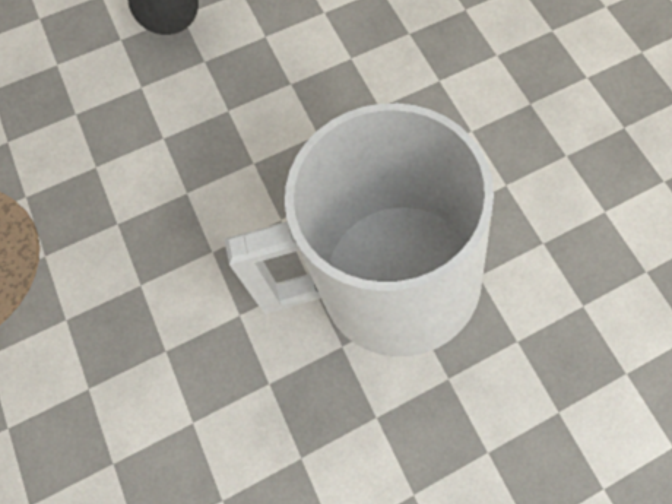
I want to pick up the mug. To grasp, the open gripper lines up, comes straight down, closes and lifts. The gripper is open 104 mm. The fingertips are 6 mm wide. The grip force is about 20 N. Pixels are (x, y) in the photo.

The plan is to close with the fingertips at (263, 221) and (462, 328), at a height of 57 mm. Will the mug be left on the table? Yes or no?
No
